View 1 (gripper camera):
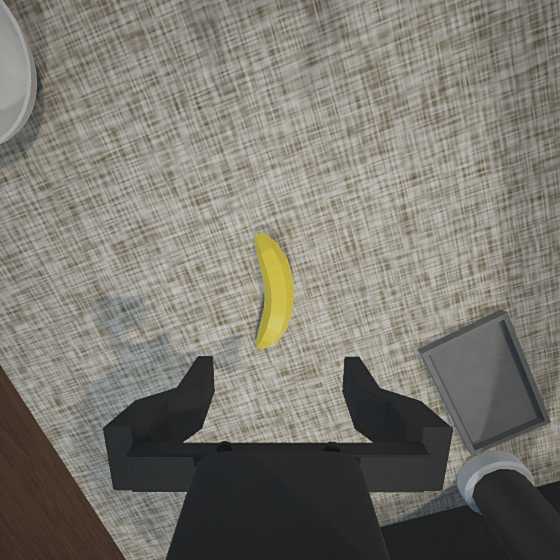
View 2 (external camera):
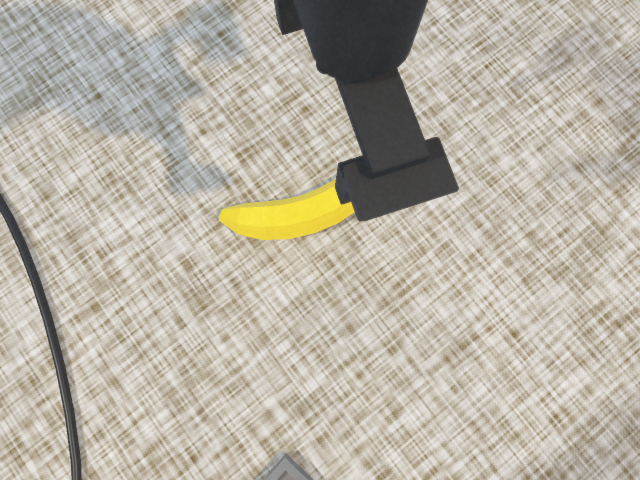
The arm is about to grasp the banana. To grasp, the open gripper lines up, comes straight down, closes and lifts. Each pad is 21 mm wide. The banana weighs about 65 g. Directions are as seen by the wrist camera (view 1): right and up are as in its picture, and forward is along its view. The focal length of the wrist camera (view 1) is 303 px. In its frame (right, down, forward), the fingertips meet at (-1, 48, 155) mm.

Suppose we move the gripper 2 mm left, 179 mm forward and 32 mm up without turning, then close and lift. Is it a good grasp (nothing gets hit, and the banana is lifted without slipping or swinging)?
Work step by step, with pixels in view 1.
Open fingertips: (247, 294) and (307, 295)
Their height above the table: 11 mm
Way in: clear.
The fingers overlap it by 17 mm from their tips.
Width at the pads: 32 mm
Once gripped, the pads press on it head-on.
Weight: about 65 g
Center of mass: (274, 295), 5 mm horizontally from the middle of where it's gripped
The pads can hold that.
Answer: Yes

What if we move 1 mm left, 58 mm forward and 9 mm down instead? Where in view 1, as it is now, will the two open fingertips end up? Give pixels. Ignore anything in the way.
(230, 361) and (324, 361)

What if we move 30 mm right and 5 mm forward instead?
(273, 371) and (398, 372)
